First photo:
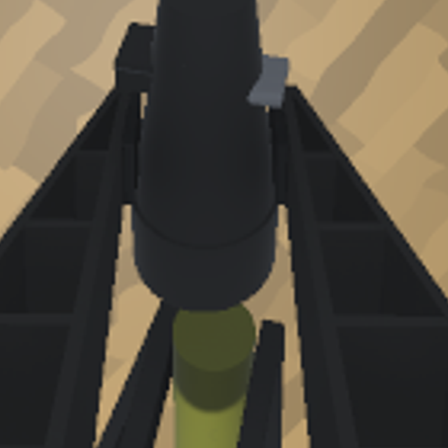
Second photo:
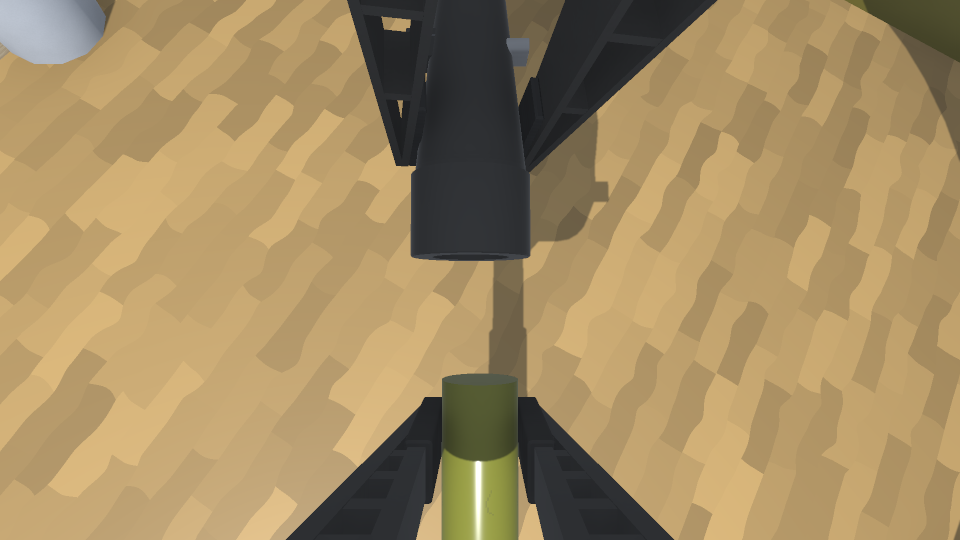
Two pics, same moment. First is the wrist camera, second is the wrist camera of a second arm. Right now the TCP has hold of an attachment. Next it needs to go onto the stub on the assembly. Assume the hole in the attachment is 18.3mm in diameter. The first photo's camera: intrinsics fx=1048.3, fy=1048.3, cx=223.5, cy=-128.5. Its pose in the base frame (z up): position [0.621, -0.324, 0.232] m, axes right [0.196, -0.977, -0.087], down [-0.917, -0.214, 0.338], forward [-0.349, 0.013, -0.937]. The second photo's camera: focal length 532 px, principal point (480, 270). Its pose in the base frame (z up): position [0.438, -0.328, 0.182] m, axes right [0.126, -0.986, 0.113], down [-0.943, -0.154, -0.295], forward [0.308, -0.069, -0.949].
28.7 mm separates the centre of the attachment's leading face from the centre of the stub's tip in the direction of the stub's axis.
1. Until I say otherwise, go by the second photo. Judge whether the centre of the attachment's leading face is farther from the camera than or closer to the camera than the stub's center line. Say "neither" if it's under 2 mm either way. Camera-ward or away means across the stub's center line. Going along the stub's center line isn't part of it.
neither
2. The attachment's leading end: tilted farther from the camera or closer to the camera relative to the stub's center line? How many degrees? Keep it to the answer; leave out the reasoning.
0°
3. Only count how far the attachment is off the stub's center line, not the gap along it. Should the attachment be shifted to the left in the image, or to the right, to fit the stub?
It should be shifted to the right.
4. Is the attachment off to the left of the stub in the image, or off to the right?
It's off to the left.
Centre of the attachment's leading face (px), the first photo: (204, 248)
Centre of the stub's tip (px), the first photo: (214, 331)
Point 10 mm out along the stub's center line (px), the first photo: (214, 303)
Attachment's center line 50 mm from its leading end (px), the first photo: (206, 67)
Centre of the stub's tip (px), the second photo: (480, 378)
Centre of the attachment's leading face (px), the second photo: (470, 257)
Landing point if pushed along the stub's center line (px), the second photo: (470, 379)
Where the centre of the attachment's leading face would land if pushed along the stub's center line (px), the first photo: (203, 331)
